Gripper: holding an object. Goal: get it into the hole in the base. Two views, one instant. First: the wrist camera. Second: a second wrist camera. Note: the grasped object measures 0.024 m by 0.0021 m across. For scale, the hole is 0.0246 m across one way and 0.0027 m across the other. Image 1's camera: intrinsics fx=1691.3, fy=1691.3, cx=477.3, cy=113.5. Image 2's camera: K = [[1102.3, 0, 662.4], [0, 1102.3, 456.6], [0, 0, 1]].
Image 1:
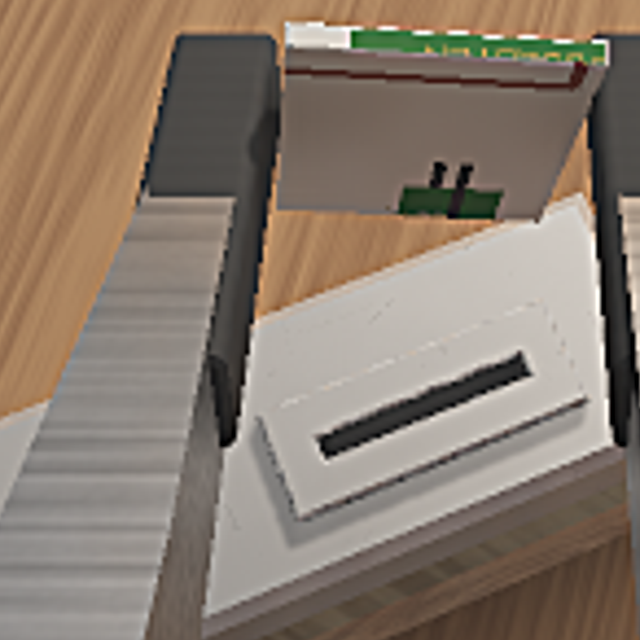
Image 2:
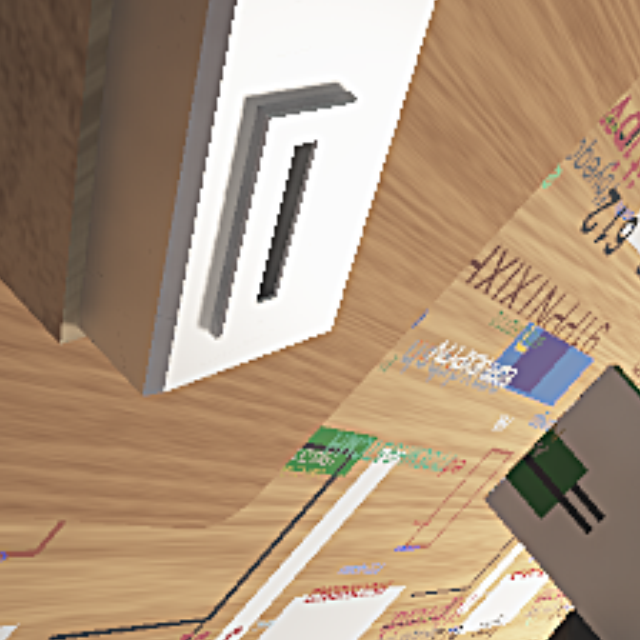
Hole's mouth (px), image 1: (424, 405)
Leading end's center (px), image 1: (408, 206)
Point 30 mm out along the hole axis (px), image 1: (427, 319)
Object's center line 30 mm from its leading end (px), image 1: (445, 56)
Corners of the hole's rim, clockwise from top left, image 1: (315, 436), (520, 353), (530, 374), (324, 459)
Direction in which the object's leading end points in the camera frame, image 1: [-0.13, 0.42, 0.90]
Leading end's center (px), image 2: (548, 432)
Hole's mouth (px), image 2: (285, 226)
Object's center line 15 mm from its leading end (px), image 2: (628, 525)
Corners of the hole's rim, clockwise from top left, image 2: (296, 146), (315, 142), (275, 296), (258, 302)
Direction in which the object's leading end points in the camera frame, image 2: [-0.65, -0.74, 0.17]
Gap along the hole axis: 40.4 mm
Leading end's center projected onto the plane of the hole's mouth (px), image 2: (330, 220)
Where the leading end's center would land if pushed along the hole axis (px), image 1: (408, 342)
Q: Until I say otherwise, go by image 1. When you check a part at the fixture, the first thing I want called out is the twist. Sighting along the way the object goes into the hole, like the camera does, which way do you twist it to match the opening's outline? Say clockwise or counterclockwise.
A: counterclockwise
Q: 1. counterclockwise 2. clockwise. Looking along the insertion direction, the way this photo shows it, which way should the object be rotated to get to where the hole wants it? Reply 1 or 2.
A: 1
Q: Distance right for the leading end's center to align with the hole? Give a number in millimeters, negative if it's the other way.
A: +1.9
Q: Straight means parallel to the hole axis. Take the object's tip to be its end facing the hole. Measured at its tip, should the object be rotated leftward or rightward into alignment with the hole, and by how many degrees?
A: Rightward, 5°
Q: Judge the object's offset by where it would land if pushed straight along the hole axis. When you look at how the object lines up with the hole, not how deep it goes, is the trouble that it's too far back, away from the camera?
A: Yes
